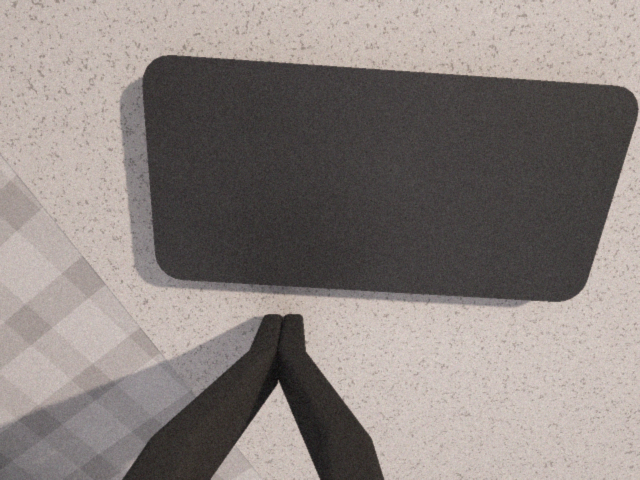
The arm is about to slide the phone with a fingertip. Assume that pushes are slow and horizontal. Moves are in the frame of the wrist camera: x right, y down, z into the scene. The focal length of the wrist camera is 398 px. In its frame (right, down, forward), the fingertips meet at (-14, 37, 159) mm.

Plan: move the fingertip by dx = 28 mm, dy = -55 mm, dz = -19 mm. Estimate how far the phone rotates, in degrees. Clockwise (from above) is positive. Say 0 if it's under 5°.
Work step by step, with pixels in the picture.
The push goes from (283, 332) to (357, 190).
In the picture, it goes mostly up.
The center of mass is at (380, 188).
The push's line passes left of the center of mass.
Pushing up, left of the center of mass, turns it clockwise.
Answer: 7
